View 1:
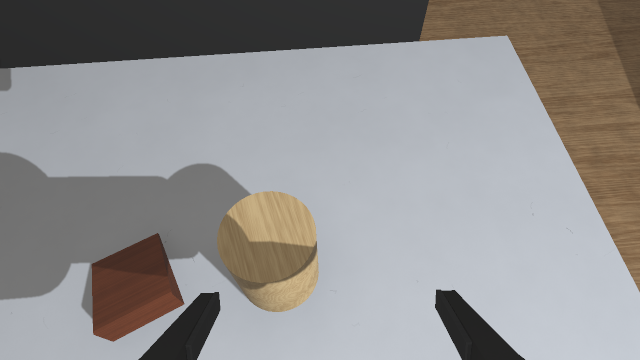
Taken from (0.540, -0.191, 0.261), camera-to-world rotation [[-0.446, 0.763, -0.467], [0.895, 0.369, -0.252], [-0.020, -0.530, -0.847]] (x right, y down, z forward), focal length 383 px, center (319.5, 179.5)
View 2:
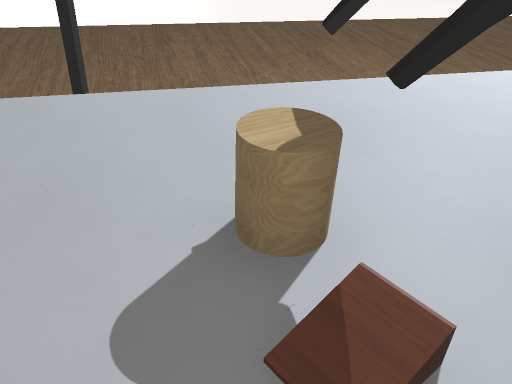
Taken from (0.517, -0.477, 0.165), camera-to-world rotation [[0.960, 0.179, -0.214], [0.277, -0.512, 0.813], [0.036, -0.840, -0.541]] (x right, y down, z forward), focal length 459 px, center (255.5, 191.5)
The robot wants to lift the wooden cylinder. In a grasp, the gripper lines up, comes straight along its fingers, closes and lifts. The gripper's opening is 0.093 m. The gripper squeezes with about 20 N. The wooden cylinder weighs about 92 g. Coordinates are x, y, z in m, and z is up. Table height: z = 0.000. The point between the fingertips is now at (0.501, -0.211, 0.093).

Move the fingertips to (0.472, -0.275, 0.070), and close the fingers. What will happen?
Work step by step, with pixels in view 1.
Open fingertips: (164, 214) and (329, 212)
Their height above the table: 0.070 m
Way in: clear.
Between the pads: nothing. They close 0.004 m to the side of it.
Answer: The fingers miss it, and close on air.

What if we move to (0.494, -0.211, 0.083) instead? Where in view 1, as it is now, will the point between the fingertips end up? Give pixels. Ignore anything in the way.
(333, 293)

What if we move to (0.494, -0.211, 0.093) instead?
(333, 286)

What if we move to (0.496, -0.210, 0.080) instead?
(334, 298)

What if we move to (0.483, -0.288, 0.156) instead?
(158, 116)

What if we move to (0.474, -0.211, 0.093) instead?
(352, 247)

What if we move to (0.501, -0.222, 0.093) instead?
(305, 288)
